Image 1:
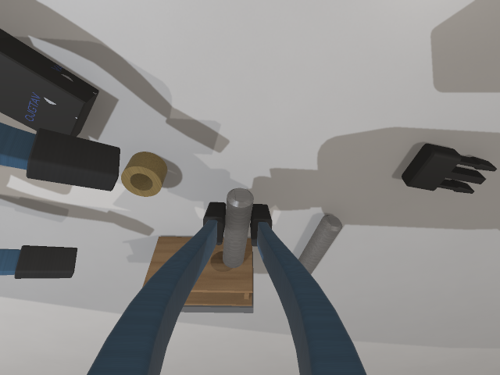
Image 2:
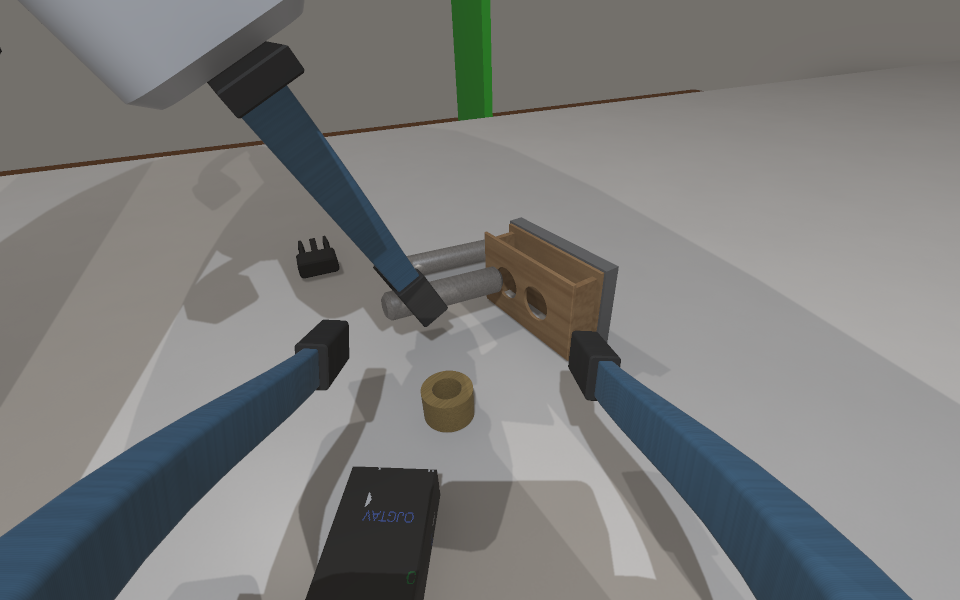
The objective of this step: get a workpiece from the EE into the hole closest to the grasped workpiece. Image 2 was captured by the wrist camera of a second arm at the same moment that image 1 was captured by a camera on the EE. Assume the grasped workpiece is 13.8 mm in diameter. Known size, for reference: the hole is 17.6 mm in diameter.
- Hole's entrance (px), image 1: [223, 260]
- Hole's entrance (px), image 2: [506, 283]
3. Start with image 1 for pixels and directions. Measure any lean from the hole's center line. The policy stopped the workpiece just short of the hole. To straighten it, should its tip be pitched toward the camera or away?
Its tip should be pitched toward the camera.
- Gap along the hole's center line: 1 mm
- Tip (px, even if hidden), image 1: [232, 260]
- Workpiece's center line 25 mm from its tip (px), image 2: [455, 289]
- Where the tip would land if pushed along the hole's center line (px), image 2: [499, 278]
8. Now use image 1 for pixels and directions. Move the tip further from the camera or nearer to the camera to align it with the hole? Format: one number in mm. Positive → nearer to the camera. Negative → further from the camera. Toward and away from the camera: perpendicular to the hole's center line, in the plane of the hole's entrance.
-1
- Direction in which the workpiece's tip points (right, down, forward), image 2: [0.88, -0.24, 0.42]
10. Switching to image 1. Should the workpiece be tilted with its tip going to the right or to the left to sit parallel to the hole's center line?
Right
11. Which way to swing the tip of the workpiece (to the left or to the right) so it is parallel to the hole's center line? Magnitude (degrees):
4° right
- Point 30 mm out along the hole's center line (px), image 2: [456, 302]
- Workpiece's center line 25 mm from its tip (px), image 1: [235, 237]
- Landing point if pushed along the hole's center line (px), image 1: [232, 260]
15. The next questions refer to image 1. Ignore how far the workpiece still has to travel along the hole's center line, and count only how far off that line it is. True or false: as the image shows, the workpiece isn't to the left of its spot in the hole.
True
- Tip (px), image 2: [498, 278]
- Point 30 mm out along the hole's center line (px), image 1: [221, 230]
